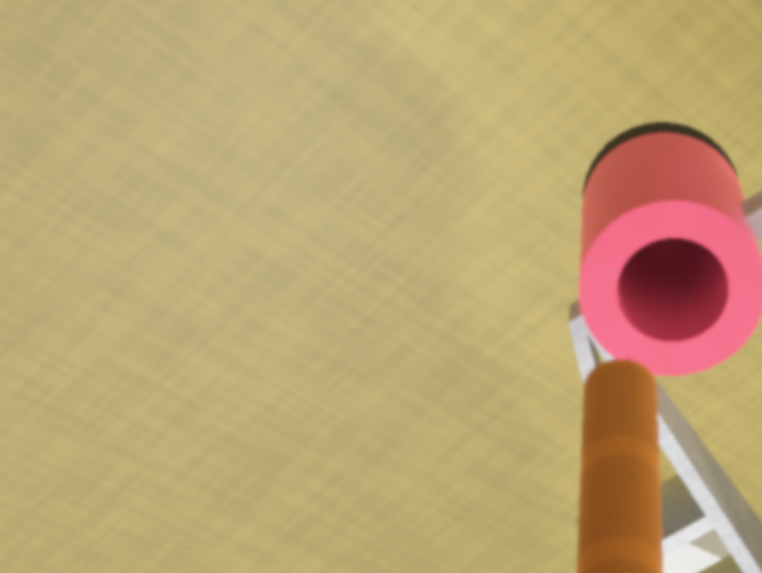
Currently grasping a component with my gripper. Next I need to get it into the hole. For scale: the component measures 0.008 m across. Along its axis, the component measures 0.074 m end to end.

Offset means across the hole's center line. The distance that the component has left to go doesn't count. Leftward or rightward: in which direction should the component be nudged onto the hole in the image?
Rightward

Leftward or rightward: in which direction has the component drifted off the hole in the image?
Leftward

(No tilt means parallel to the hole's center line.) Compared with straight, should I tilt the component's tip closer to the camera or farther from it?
Farther from the camera.

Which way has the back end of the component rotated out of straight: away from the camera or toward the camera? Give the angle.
Away from the camera, 10.5°

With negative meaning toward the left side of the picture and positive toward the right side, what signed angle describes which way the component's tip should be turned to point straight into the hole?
-1.5°
